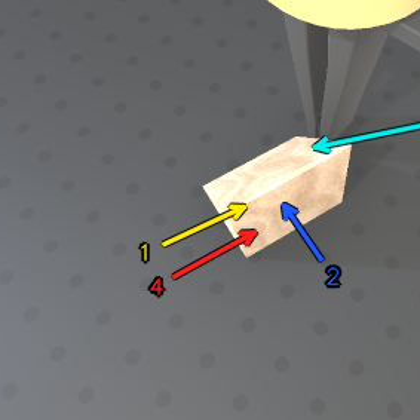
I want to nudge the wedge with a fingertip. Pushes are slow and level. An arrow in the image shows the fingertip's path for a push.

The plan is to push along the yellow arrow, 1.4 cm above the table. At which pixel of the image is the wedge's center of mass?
(276, 188)

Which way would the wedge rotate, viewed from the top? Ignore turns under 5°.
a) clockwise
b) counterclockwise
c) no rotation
c
